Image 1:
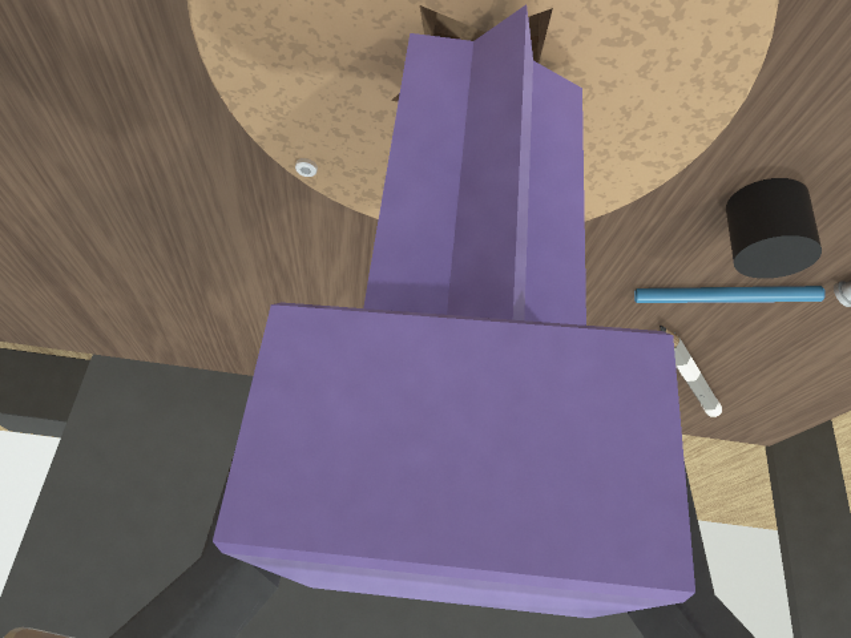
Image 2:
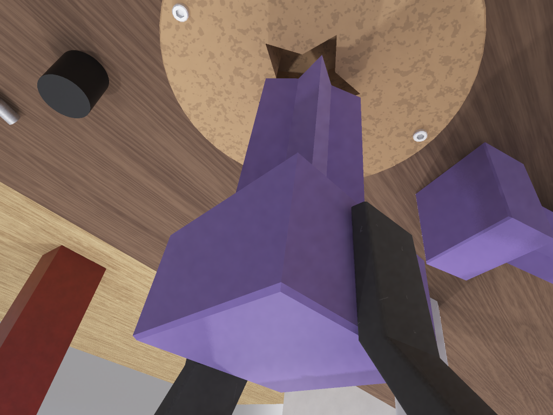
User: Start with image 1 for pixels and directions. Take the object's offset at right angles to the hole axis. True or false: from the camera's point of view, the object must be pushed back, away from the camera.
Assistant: True
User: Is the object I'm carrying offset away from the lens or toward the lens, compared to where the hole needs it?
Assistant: It's offset toward the lens.
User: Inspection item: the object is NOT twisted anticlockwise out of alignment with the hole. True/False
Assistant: False
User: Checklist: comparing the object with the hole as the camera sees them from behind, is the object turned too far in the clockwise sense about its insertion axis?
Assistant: No
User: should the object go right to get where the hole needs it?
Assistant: no
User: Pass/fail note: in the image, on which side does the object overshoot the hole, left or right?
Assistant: Right
